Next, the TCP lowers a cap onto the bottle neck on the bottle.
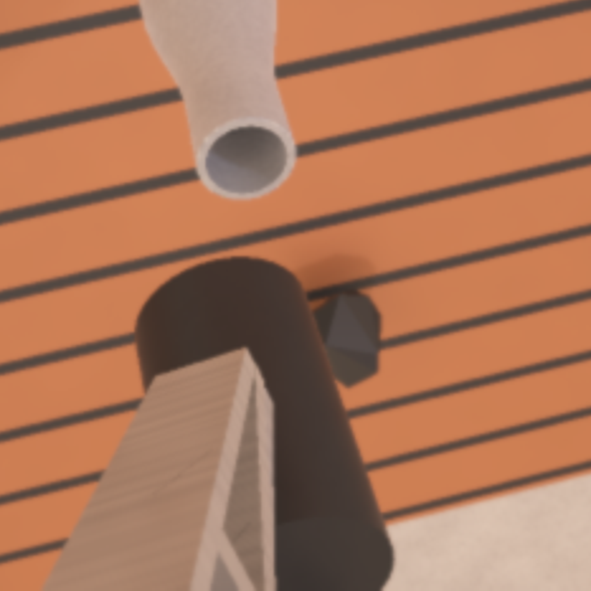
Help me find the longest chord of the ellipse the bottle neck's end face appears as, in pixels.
101 px
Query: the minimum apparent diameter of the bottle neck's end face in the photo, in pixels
81 px
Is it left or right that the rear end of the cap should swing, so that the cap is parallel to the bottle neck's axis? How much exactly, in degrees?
left, 3°
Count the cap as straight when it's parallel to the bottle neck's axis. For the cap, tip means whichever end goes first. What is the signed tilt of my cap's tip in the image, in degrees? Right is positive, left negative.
-3°
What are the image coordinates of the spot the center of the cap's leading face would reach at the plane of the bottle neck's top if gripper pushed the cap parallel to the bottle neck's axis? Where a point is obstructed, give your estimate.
[187, 124]
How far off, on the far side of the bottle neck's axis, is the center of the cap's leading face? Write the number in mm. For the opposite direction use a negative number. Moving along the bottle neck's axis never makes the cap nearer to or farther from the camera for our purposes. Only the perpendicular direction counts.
-6.5
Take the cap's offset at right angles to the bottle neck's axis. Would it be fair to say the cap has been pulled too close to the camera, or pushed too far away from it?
pulled
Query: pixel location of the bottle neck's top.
[246, 160]
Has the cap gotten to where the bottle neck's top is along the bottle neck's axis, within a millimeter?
no
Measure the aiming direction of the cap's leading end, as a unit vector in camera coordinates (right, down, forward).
[-0.24, -0.53, 0.81]
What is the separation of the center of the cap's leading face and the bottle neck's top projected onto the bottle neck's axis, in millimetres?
29.6 mm
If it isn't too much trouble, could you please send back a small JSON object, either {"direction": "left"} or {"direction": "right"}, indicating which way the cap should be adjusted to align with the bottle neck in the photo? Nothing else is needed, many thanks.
{"direction": "right"}
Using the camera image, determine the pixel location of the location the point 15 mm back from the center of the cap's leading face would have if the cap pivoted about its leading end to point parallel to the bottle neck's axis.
[245, 458]
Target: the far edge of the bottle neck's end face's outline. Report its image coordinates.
[254, 199]
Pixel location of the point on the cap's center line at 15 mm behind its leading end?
[259, 466]
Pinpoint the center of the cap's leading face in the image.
[221, 318]
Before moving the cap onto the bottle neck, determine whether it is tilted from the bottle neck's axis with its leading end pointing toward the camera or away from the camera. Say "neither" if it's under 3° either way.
toward
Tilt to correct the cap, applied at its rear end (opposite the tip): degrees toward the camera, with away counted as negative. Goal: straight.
5°
